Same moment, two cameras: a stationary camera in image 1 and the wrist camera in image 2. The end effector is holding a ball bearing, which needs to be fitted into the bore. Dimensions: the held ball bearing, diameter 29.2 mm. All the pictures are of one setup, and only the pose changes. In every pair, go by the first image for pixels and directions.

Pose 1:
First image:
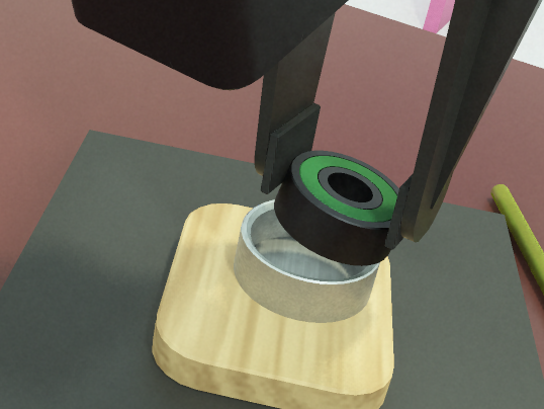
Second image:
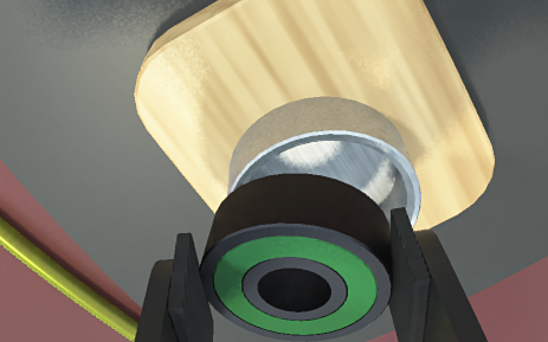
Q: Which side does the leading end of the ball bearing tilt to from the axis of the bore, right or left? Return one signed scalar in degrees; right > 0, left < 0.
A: -10
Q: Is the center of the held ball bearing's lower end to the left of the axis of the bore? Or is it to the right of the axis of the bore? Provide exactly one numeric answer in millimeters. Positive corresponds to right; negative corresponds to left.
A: 4.0
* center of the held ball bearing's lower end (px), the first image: (332, 223)
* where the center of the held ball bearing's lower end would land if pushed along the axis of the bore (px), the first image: (326, 247)
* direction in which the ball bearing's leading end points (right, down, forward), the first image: [-0.30, 0.81, 0.50]

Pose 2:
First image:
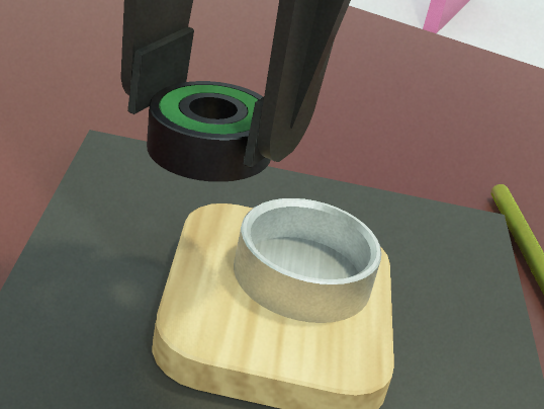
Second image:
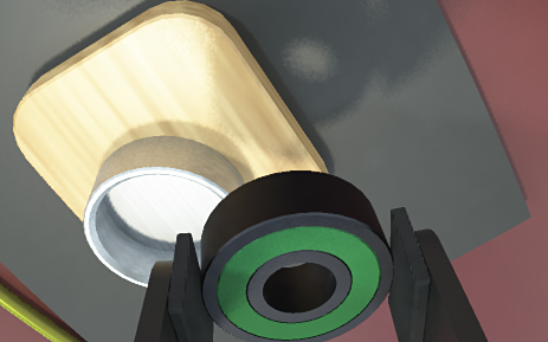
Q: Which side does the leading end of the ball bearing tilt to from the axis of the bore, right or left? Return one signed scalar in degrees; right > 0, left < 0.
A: 4
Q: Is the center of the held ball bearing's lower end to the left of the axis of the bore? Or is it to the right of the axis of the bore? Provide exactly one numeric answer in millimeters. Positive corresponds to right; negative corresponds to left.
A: -27.9
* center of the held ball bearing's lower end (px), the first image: (209, 149)
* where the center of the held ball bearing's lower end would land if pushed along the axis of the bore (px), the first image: (197, 214)
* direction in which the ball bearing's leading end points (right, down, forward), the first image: [-0.08, 0.88, 0.47]
